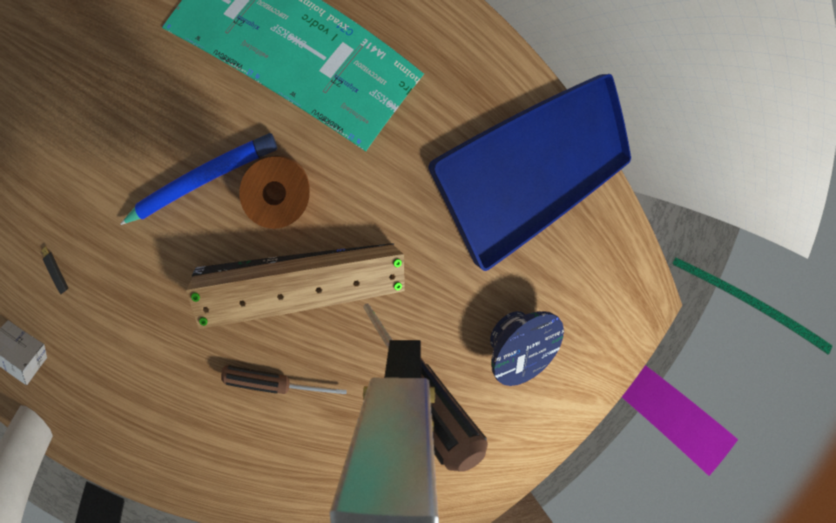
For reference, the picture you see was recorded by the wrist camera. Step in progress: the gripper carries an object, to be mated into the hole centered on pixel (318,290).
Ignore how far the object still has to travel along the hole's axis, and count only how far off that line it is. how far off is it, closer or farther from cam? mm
farther, 7 mm

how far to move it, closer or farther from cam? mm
closer, 7 mm

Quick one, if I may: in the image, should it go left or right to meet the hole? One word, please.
left

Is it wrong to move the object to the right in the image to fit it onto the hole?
Yes

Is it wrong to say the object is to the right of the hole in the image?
No
